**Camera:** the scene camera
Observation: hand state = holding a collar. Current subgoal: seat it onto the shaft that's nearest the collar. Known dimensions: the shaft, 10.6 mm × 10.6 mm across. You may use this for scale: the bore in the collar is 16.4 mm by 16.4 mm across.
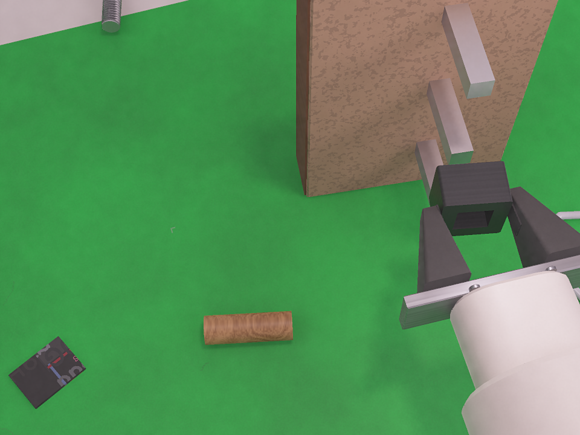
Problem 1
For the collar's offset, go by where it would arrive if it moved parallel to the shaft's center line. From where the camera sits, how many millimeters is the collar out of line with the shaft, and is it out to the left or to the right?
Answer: 1.0 mm, to the left

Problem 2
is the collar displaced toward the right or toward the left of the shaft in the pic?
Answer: toward the left

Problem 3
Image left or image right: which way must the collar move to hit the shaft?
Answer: Image right

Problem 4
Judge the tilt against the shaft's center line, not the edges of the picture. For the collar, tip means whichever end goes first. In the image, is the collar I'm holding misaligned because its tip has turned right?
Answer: Yes

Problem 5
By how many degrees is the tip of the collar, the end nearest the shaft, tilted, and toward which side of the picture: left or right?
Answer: 6° to the right
